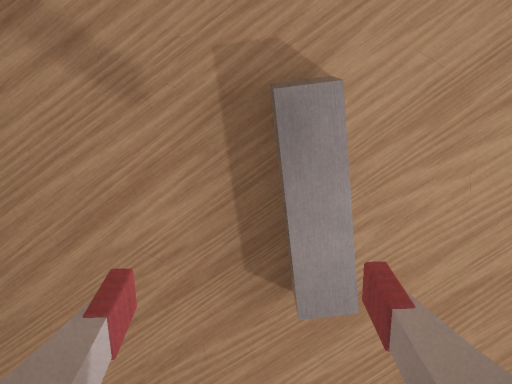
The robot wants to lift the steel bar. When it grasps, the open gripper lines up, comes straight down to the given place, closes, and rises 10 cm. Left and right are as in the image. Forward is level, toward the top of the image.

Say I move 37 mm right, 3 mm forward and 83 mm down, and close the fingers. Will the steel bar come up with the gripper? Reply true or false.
true

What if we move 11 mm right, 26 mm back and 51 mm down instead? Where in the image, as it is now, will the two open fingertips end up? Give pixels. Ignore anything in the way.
[186, 284] and [356, 279]

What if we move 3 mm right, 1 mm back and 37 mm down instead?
[161, 247] and [349, 242]

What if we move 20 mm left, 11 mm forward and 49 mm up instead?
[10, 346] and [334, 336]
